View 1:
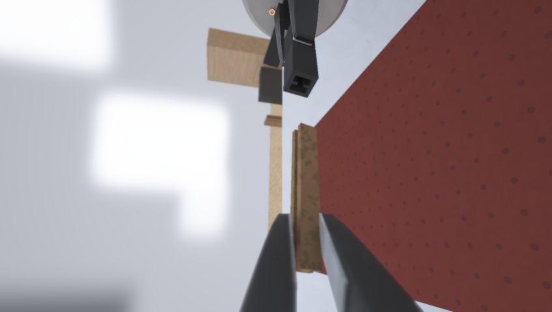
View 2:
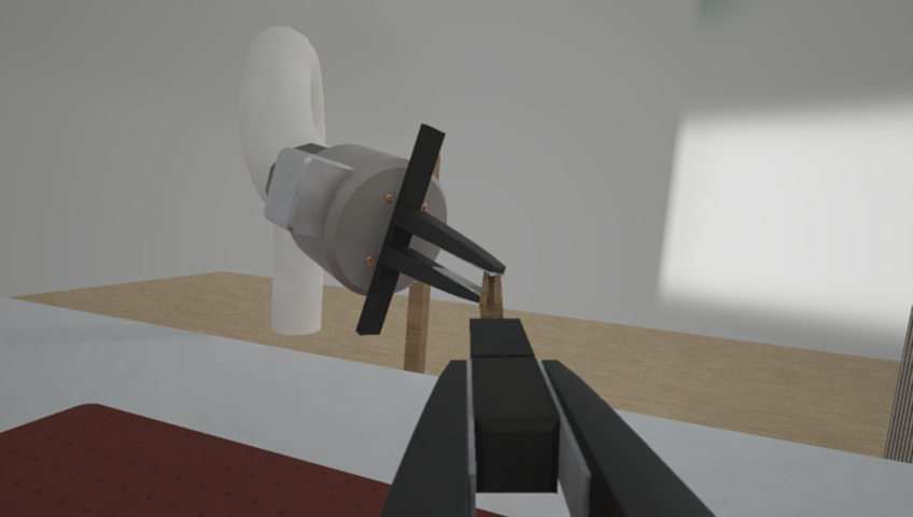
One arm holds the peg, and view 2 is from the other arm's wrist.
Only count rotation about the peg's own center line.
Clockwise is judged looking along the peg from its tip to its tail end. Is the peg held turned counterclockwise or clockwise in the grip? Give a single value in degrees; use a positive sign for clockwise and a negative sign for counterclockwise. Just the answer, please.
-26

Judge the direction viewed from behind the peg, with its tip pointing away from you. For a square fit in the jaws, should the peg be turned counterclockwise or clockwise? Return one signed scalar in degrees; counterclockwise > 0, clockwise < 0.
26

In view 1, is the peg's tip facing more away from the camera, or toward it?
Away
